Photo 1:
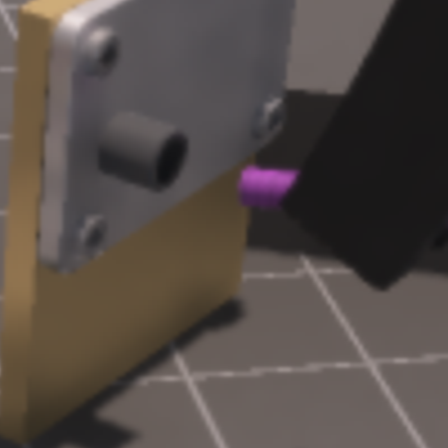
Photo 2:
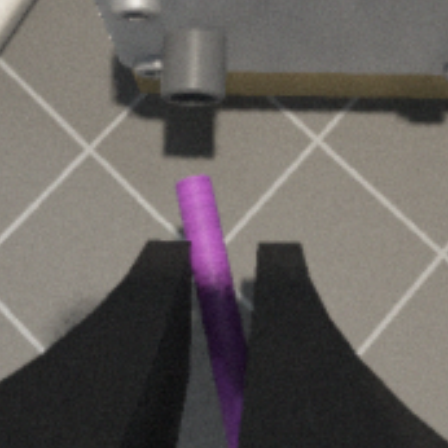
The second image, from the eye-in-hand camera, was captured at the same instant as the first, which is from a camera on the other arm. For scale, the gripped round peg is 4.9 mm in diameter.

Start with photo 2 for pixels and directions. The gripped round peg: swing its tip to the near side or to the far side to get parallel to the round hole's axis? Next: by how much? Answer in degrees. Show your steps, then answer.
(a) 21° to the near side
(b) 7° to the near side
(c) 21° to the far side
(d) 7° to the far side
If it were straight, the gripped round peg would be seen about 80° from end-on
It's seen about 73° from end-on
Its back end leans 80 - 73 = 7° to the near side, so its tip points to the far side
=> b
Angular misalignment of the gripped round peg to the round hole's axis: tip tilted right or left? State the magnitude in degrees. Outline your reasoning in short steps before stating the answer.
Tip at (192, 182)
20 mm back along its center line: (224, 333)
If it were straight, that would be at (186, 339)
The difference has a component of 37.4 px right
At about 7.84 px/mm, that's 37.4 / 7.84 = 4.8 mm
Its back end leans asin(4.8 / 20) = 14° that way, so its tip points left
=> Left, 14°
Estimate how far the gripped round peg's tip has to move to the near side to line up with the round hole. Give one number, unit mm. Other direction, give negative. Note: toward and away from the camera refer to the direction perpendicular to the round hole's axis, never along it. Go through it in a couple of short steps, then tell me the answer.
Photo 2: tip at (192, 182), round hole at (192, 99)
Photo 1: tip at (245, 186), round hole at (170, 161)
Let g be the gap along the axis, d the offset away from photo 2's camera, and s the offset to the right in photo 2
s ≈ 0.5 mm
In photo 2 it looks 11.0 mm out along the axis: 0.97 g + 0.24 d = 11.0
In photo 1 it looks 0.1 mm across the axis (down is positive): 0.89 d - 0.45 s = 0.1
Solving: g = 11.2 mm, d = 0.4 mm
=> +0.4
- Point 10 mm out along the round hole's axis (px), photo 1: (235, 182)
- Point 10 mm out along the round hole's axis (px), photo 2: (189, 172)
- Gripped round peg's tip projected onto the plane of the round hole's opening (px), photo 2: (196, 100)
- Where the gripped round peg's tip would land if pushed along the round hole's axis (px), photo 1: (172, 162)
